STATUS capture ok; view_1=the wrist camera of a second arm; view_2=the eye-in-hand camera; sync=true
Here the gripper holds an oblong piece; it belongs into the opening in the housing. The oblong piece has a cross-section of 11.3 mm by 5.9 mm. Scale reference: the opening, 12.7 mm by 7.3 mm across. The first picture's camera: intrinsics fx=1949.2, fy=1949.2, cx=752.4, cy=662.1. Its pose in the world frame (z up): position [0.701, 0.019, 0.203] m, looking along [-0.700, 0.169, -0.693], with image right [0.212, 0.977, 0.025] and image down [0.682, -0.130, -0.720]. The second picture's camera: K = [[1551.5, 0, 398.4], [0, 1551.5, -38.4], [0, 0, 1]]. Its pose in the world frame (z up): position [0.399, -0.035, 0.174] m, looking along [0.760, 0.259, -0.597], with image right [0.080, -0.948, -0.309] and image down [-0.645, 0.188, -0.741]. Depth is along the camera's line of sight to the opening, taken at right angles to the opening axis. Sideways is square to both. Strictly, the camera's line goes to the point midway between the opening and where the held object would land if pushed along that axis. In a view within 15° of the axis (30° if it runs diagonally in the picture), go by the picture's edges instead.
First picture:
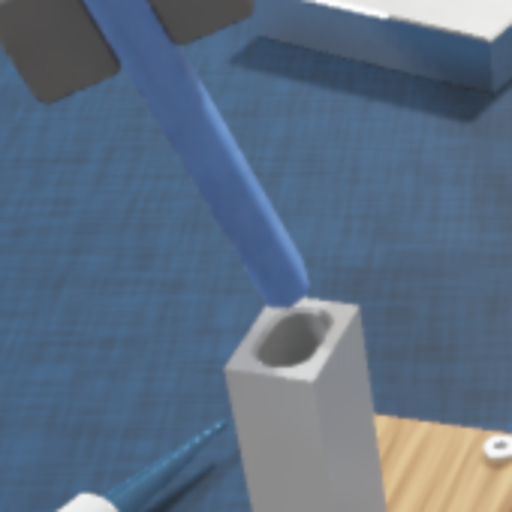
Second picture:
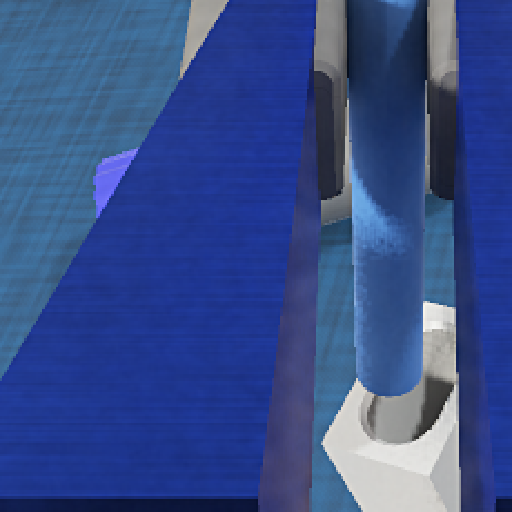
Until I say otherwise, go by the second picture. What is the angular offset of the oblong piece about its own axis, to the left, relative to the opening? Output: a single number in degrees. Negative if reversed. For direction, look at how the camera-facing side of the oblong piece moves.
-28
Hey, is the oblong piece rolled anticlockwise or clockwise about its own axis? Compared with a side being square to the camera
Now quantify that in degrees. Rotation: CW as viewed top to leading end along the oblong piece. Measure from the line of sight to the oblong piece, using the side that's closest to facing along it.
Clockwise, 1 degree
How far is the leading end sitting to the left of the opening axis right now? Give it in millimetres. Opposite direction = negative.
+0.7
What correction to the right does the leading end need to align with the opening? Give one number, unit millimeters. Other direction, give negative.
+0.7
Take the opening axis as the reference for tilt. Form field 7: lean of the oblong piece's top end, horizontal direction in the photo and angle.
Right, 17°
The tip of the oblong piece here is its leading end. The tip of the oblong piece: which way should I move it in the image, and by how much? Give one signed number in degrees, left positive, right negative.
-17°
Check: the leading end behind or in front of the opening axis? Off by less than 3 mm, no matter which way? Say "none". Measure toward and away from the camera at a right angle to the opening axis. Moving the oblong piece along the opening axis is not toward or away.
none
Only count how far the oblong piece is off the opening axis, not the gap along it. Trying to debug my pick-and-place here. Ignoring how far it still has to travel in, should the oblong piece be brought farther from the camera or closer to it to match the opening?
Farther
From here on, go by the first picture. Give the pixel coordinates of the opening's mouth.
(293, 336)
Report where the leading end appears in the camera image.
(286, 284)
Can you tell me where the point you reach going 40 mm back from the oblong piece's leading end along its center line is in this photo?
(126, 11)
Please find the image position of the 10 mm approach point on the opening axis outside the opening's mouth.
(282, 269)
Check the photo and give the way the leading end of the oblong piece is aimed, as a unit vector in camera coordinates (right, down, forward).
[0.27, 0.62, 0.74]
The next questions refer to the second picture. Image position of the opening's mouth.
(415, 381)
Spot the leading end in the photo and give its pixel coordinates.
(389, 349)
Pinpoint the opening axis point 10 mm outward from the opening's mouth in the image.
(381, 317)
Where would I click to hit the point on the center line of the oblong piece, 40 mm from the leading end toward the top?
(387, 11)
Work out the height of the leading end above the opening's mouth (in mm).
6.9 mm
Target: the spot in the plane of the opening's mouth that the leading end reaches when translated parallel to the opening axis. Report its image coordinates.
(412, 393)
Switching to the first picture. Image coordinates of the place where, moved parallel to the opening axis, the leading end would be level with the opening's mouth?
(293, 330)
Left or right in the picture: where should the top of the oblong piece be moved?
Right
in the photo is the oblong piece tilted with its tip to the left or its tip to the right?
right
